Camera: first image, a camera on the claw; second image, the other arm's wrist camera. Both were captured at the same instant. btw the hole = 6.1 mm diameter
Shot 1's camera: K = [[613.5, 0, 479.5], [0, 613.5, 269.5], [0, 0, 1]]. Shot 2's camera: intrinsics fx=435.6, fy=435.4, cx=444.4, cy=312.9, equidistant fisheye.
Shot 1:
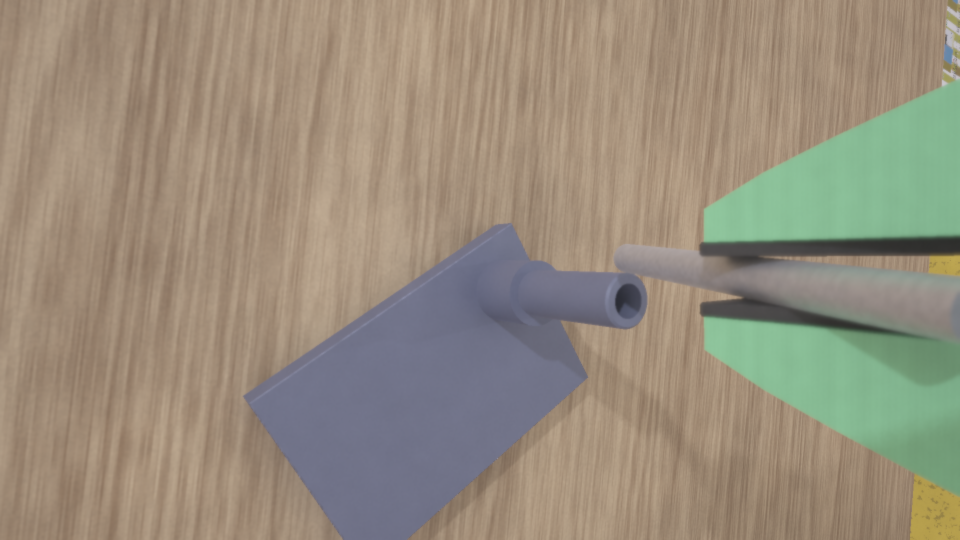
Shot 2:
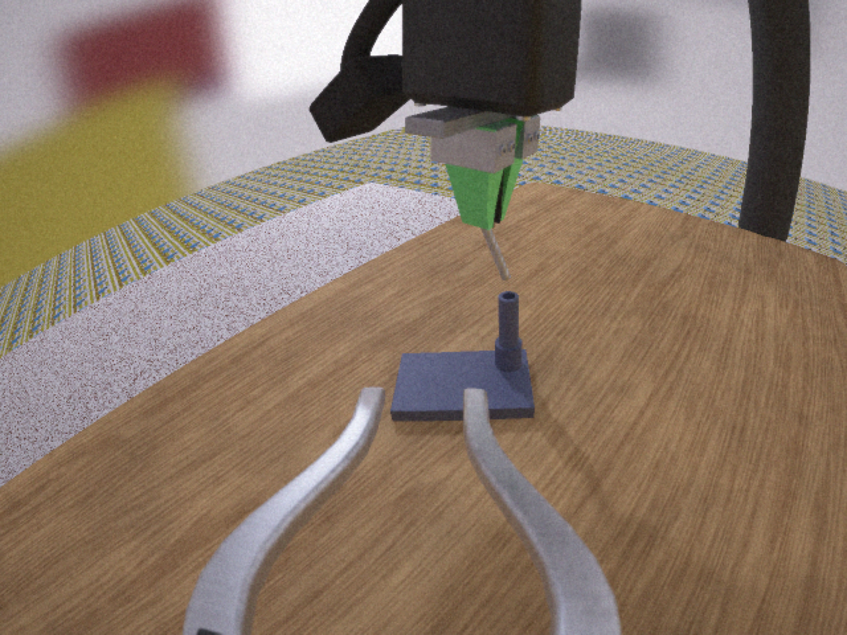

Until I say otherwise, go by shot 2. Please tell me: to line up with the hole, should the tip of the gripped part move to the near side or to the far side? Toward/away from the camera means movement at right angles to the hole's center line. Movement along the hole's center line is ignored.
near side
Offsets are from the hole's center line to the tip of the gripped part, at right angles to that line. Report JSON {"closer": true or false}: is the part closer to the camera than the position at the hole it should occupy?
{"closer": false}
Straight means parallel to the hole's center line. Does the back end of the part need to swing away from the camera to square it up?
No
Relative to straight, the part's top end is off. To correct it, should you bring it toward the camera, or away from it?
toward
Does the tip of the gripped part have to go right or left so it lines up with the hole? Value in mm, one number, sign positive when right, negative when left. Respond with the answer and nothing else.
+0.8
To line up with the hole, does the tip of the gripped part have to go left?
no
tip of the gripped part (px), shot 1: (627, 258)
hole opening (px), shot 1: (628, 301)
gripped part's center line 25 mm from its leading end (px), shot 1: (708, 270)
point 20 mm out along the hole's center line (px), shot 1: (728, 309)
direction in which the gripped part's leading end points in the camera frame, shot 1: [-0.16, -0.08, 0.98]
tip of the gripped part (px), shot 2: (506, 278)
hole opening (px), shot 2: (508, 295)
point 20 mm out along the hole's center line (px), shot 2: (508, 256)
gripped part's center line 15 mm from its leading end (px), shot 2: (495, 250)
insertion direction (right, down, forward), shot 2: [0.08, 0.84, 0.54]
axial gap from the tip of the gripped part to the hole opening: 4.6 mm
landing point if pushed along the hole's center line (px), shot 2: (506, 286)
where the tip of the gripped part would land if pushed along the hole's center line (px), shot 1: (607, 258)
